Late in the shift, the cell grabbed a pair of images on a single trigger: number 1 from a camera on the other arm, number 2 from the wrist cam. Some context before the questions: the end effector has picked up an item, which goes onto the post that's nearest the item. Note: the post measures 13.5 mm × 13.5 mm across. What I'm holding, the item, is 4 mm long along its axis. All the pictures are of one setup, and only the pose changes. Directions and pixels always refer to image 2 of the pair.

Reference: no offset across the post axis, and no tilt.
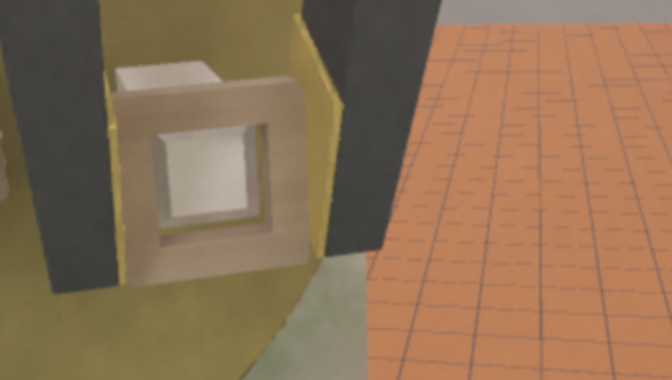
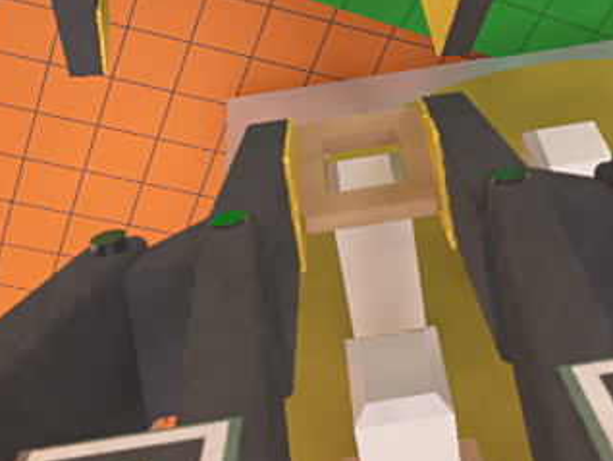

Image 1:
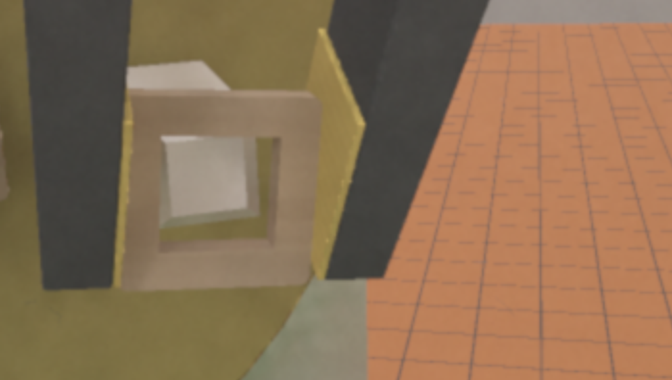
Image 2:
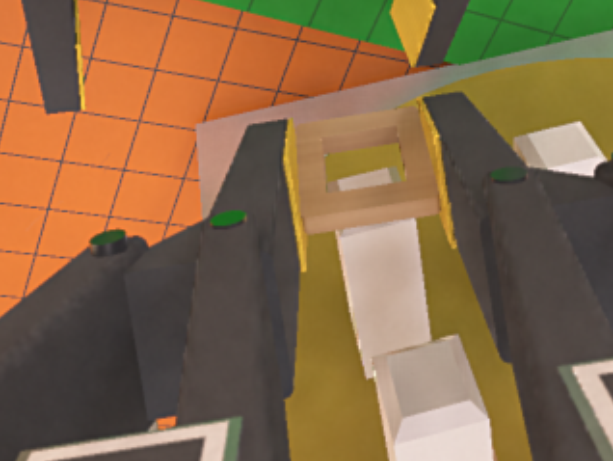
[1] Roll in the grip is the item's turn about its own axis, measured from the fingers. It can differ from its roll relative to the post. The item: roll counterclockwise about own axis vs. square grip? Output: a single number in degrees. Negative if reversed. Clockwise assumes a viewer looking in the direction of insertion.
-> 0

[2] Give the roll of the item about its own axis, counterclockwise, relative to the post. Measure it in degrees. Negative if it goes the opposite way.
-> -6
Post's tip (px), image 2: (368, 192)
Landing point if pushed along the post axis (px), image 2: (368, 192)
